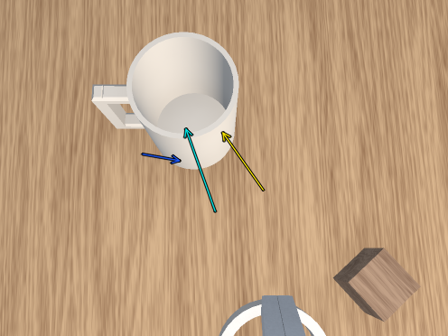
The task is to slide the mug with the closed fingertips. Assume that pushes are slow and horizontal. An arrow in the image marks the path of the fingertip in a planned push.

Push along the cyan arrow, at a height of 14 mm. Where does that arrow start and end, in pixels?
From (215, 211) to (186, 129)

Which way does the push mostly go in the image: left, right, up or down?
up

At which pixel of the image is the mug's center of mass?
(182, 113)

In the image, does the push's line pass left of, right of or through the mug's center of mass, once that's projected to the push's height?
Through it

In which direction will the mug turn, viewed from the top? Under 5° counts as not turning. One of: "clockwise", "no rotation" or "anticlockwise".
no rotation
